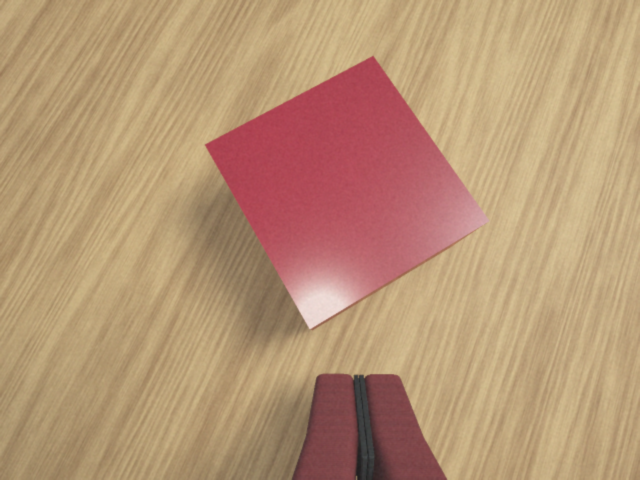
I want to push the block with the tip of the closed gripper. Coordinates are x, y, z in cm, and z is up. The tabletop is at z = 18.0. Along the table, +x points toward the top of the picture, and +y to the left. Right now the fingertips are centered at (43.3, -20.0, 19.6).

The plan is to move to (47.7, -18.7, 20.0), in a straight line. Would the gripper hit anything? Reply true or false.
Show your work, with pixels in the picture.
Path of the gripper's tip: (357, 396) to (309, 231)
Height above the table: 1.6 cm to 2.0 cm
After 1.2 cm, a finger hits the block at (310, 329).
Answer: true

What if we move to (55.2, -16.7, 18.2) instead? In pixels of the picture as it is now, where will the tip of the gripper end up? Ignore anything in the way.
(255, 39)

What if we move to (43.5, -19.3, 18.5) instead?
(328, 386)

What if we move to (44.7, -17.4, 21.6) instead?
(248, 343)

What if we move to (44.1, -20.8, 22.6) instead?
(409, 376)
